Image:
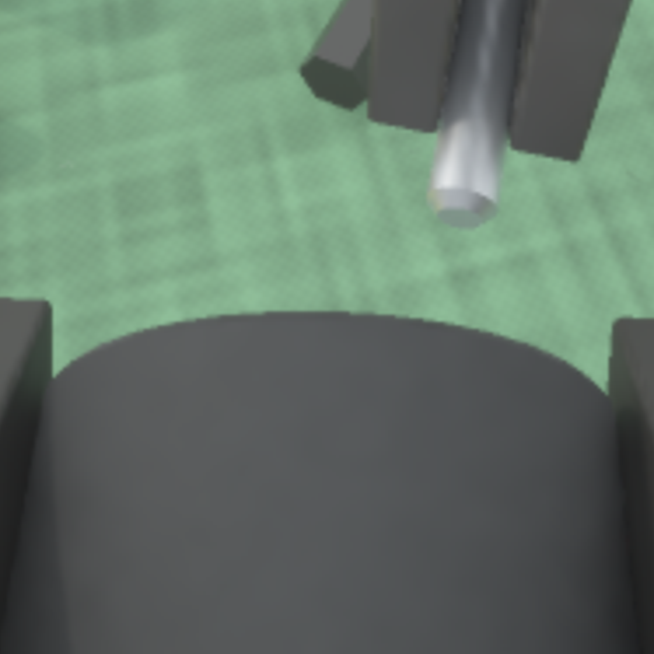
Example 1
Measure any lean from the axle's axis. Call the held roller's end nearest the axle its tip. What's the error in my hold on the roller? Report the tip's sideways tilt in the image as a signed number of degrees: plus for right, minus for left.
-10°
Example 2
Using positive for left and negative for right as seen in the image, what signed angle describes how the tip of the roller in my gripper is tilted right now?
10°
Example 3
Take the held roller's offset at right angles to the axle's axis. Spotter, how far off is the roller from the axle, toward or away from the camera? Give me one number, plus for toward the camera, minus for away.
-4.2 mm
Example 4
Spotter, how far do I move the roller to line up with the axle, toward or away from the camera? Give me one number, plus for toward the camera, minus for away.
+4.2 mm
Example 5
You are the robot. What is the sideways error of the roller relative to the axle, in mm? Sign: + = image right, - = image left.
-7.2 mm
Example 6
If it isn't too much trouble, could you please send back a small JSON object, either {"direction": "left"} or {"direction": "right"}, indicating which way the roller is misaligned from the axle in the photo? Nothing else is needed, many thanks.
{"direction": "left"}
